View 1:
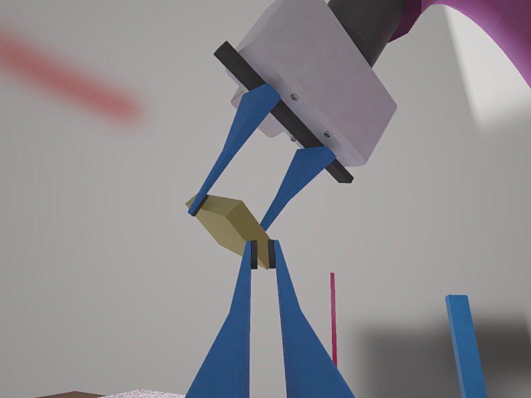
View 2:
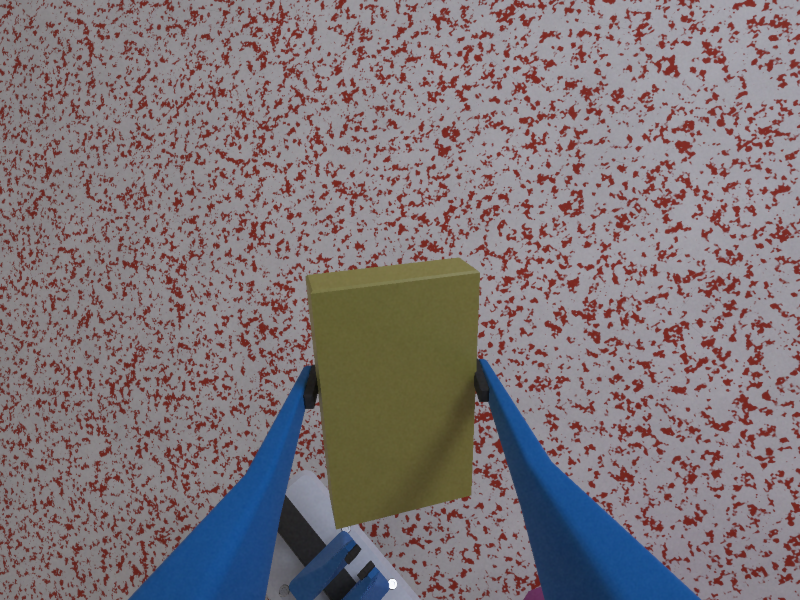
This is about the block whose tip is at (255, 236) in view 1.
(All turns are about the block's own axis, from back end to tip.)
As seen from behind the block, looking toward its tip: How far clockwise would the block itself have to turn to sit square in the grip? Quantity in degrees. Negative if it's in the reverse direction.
15
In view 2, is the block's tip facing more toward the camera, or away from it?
away
